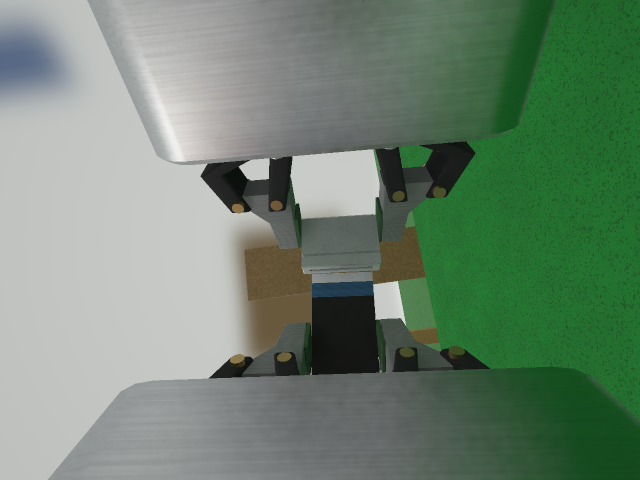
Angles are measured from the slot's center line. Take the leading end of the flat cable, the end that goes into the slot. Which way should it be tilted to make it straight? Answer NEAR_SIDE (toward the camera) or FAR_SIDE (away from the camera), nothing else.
FAR_SIDE
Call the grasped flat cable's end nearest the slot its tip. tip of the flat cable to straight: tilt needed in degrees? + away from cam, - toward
+2.2°
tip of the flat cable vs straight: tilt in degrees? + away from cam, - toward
-2.2°
